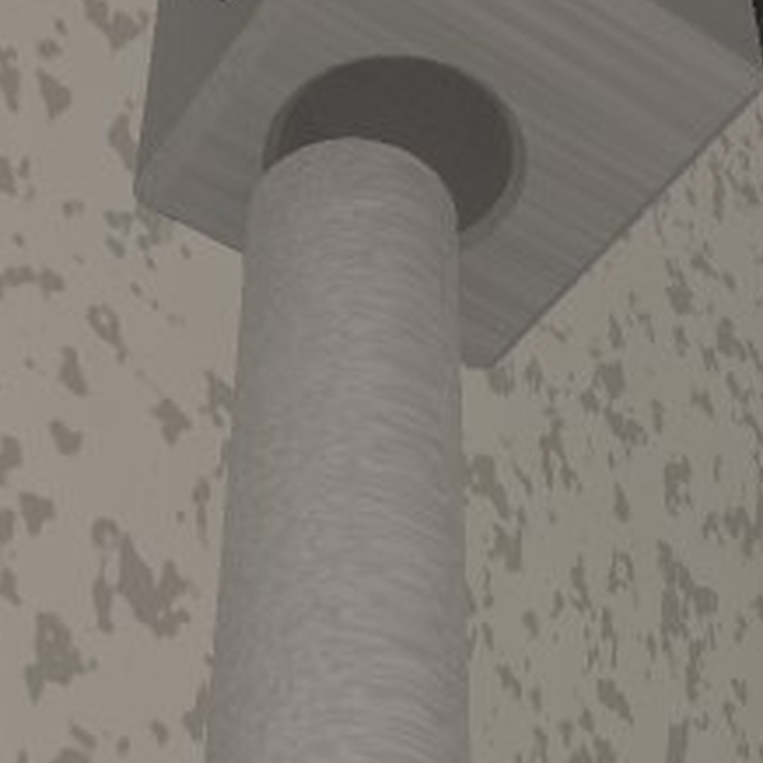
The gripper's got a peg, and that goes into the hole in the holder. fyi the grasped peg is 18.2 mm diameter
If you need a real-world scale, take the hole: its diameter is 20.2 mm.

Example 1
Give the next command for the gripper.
Shift the peg 4 mm right and 5 mm to the near side. Then guide it straight in.

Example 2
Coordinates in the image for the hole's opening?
x=395, y=166

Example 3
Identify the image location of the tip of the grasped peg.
x=353, y=214

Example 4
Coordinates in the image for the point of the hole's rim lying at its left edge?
x=276, y=163

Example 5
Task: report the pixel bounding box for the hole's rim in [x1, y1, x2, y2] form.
[277, 66, 513, 256]

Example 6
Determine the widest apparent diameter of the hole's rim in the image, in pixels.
236

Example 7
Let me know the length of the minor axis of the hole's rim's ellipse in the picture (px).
189

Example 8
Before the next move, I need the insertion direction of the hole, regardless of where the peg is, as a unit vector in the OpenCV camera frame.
[-0.01, -0.79, 0.61]

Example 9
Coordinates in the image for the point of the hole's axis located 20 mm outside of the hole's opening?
x=394, y=328

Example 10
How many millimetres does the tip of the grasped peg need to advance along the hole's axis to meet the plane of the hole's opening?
0 mm

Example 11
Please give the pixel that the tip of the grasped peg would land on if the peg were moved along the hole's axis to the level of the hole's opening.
x=353, y=212
